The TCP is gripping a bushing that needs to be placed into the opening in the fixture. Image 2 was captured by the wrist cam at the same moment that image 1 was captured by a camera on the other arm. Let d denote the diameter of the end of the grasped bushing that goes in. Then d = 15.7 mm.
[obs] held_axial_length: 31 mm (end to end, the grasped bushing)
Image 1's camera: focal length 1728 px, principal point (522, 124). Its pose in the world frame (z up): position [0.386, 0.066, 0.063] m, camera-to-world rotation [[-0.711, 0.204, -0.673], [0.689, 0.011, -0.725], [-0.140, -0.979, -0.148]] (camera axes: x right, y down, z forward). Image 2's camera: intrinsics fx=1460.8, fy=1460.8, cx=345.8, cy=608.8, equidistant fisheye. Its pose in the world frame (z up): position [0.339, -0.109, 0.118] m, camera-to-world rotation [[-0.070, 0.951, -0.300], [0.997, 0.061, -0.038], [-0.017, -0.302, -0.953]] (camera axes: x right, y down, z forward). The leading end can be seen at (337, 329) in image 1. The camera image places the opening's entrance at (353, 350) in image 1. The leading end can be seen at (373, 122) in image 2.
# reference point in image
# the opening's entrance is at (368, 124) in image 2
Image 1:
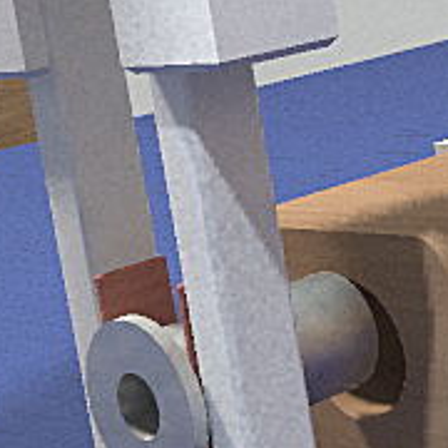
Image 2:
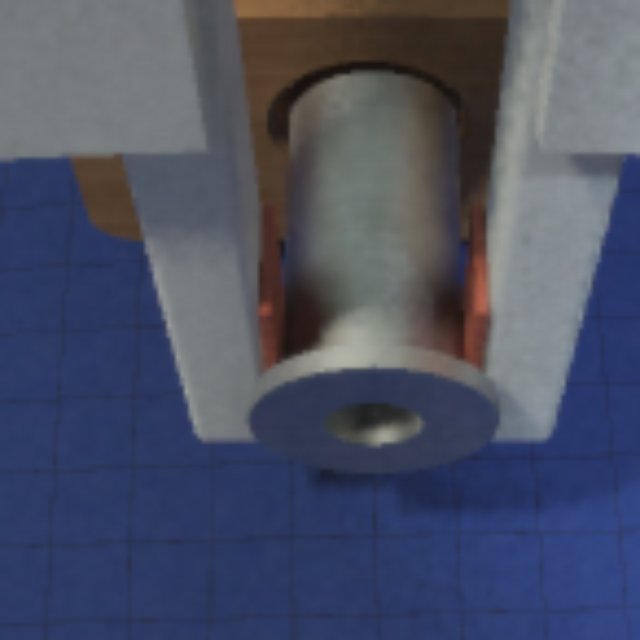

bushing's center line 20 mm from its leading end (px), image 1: (215, 376)
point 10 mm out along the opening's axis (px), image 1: (296, 373)
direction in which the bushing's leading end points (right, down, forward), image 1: [0.67, -0.20, 0.72]
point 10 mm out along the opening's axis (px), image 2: (368, 209)
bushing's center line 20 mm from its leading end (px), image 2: (373, 305)
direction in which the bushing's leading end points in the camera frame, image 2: [0.01, -0.95, 0.30]
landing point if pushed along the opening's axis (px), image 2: (373, 101)
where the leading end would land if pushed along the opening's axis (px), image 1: (351, 323)
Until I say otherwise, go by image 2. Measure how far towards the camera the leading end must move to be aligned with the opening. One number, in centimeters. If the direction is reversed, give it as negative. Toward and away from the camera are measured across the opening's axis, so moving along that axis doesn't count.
-0.37
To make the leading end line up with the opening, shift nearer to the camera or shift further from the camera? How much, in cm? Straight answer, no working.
0.37 cm further
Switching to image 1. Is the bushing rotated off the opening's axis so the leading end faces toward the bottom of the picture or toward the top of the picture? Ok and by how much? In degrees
0°
